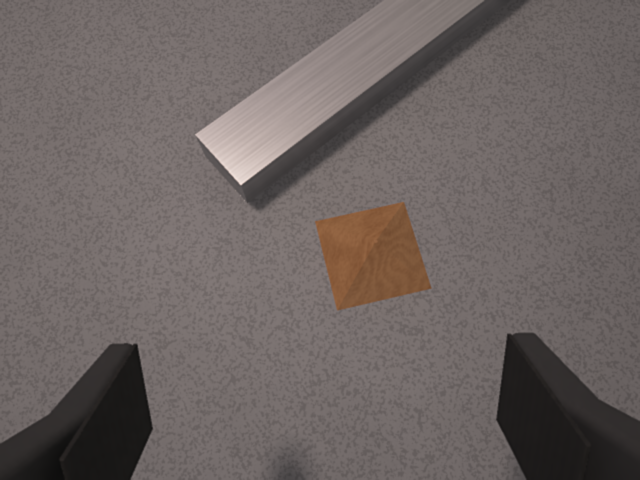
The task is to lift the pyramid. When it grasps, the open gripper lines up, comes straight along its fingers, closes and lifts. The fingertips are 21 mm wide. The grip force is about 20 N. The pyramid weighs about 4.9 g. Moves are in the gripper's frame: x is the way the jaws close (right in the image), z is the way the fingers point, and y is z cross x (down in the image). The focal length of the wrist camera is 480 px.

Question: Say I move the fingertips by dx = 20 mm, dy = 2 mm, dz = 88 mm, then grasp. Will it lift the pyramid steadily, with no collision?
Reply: No
